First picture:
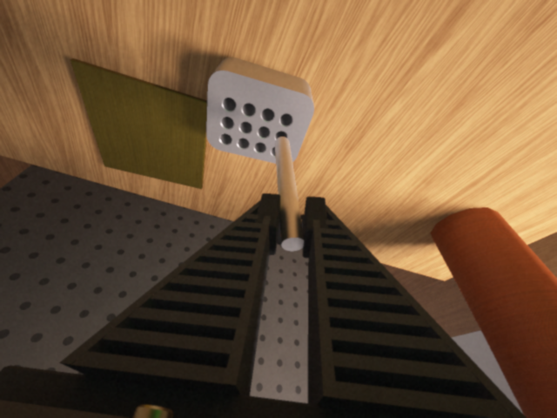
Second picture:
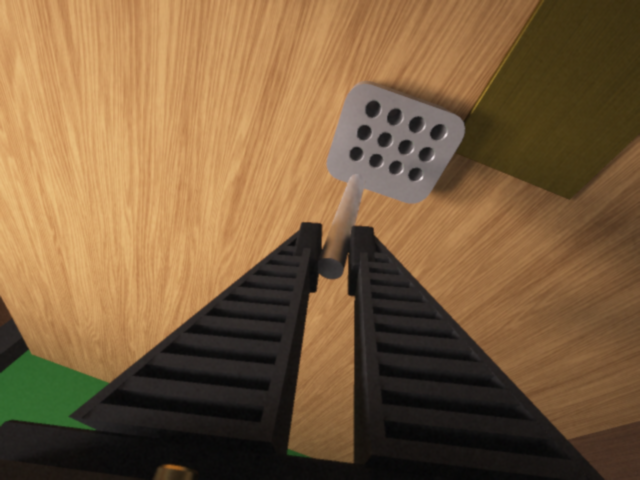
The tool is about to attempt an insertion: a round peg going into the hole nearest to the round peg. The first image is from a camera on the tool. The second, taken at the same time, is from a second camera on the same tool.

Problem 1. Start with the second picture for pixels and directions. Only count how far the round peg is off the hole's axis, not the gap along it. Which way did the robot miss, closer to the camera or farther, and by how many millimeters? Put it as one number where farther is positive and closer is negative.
+3 mm
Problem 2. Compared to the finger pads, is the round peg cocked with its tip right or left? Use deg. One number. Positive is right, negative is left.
8
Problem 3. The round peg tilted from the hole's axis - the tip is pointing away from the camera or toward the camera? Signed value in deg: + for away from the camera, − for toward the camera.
0
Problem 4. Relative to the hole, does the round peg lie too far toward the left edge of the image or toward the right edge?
It lies too far toward the right edge.
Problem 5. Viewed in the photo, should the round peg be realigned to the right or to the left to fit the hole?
Left
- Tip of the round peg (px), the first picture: (282, 143)
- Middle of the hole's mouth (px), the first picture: (286, 120)
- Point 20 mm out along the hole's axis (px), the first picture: (286, 134)
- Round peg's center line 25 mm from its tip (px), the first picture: (284, 169)
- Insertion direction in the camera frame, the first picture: [0.02, -0.73, 0.68]
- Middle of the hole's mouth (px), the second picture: (356, 154)
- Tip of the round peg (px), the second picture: (357, 182)
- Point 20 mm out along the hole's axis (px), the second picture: (354, 164)
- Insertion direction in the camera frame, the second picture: [0.17, -0.56, 0.81]
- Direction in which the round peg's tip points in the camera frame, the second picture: [0.23, -0.56, 0.80]
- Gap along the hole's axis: 37 mm
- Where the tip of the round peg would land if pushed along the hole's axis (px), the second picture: (359, 160)
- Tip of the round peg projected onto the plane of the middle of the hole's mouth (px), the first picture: (282, 115)
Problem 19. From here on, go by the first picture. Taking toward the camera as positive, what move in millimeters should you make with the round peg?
-4 mm
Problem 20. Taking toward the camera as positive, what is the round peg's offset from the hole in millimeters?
4 mm
